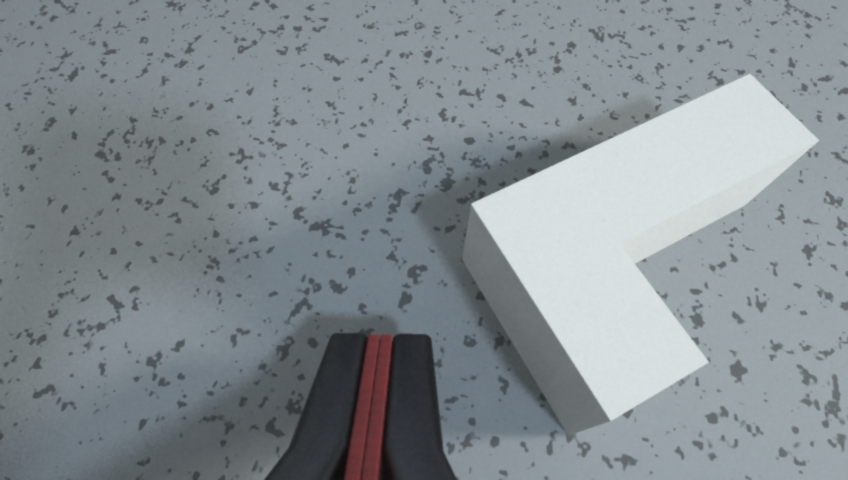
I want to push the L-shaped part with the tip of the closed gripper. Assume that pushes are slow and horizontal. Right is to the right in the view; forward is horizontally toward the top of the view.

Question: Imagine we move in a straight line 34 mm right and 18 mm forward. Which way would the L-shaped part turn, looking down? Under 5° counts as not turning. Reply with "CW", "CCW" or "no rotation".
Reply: no rotation

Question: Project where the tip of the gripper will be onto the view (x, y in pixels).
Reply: (527, 285)

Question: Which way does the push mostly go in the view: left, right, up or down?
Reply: right

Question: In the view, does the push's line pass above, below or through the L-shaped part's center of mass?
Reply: Through it
